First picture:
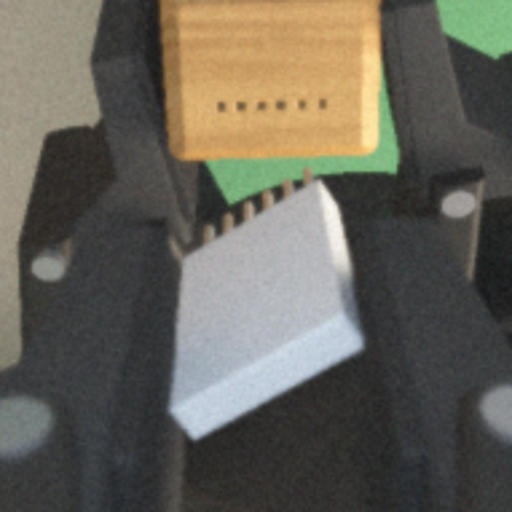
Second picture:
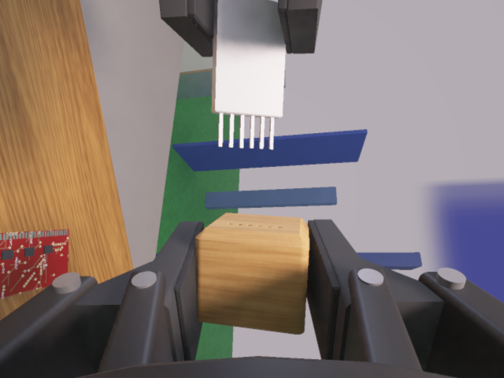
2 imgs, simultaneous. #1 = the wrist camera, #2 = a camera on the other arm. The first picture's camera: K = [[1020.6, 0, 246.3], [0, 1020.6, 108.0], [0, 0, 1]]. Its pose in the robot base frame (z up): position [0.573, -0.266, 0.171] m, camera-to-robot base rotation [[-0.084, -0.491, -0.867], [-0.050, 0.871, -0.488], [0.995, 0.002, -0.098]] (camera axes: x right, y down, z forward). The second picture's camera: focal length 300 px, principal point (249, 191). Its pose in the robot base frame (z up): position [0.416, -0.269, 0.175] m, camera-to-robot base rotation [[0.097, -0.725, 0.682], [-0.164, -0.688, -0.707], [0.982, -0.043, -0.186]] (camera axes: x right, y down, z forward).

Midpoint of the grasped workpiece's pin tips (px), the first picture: (257, 199)
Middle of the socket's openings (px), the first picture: (271, 105)
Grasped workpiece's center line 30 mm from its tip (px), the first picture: (265, 359)
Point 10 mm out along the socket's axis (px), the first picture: (273, 136)
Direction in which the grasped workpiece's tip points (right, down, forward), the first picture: [-0.01, -0.35, 0.94]
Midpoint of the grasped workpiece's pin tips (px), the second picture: (246, 147)
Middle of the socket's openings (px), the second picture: (254, 225)
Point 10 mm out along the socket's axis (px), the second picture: (255, 186)
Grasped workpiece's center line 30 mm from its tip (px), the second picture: (251, 12)
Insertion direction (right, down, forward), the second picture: [-0.03, 0.99, 0.13]
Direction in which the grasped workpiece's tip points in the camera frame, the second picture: [-0.04, 0.99, 0.12]
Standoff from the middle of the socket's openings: 19.4 mm
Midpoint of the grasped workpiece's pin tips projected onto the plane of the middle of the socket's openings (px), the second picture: (244, 228)
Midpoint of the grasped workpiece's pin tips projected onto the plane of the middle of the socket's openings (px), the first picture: (256, 131)
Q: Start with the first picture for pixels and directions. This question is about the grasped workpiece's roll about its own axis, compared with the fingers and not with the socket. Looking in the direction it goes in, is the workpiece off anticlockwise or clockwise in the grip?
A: anticlockwise
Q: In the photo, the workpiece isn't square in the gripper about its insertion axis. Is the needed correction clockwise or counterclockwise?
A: Clockwise
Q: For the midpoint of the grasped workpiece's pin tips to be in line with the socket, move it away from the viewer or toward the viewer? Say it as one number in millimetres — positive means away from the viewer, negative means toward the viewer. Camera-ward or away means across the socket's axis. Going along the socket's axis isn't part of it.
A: -3.4
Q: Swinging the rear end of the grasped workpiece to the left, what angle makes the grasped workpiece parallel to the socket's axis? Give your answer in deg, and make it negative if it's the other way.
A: 1
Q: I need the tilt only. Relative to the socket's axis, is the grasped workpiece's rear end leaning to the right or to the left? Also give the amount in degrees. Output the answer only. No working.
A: Right, 1 degree
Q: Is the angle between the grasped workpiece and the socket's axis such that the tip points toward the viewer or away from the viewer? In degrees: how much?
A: Away, 1 degree
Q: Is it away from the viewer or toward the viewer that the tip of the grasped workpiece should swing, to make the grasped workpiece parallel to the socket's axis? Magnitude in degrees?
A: Toward, 1 degree
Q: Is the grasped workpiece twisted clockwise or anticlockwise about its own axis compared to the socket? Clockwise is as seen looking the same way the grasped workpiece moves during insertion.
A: Anticlockwise
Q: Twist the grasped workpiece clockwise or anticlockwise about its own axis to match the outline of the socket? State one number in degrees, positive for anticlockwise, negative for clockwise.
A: -31
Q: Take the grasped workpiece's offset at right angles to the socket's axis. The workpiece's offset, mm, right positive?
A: -2.0 mm
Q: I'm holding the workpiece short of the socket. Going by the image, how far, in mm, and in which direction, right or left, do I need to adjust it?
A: 2.0 mm, right
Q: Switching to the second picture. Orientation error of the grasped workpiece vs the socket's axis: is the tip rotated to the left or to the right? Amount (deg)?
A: Left, 1 degree
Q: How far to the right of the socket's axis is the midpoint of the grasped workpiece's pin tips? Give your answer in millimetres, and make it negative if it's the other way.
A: -2.5
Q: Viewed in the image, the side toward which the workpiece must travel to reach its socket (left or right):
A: Right
